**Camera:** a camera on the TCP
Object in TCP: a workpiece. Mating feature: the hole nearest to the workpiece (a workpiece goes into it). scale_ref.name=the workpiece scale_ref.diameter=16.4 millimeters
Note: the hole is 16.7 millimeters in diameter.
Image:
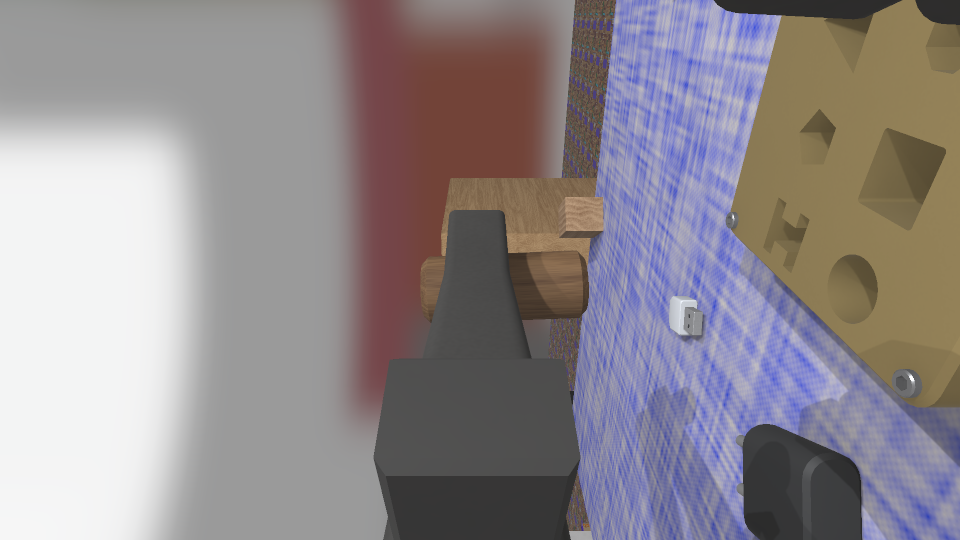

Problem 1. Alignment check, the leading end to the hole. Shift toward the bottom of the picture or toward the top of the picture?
down
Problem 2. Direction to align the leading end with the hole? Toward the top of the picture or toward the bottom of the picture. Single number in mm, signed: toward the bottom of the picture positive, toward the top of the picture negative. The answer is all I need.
1.3
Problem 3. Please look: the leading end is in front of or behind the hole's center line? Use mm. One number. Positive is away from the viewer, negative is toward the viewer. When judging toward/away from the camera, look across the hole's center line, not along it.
1.5
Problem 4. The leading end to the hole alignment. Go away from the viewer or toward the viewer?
toward
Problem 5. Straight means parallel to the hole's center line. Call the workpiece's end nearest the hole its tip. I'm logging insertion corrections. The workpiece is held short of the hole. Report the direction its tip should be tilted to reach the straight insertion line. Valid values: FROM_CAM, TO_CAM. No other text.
FROM_CAM
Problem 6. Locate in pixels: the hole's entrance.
[850, 289]
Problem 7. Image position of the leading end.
[583, 283]
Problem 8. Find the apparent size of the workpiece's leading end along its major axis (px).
54 px
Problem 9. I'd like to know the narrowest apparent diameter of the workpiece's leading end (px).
9 px
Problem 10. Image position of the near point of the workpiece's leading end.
[588, 283]
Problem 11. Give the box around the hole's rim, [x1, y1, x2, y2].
[827, 254, 877, 323]
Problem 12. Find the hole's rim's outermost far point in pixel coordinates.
[827, 288]
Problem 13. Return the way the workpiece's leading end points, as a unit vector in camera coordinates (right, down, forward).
[1.00, -0.04, -0.03]
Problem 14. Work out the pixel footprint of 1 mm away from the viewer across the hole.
3.0
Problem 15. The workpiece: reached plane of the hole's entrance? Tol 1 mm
no
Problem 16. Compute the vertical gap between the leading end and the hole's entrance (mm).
63.7 mm
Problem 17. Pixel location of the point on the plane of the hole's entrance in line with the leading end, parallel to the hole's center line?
[846, 283]
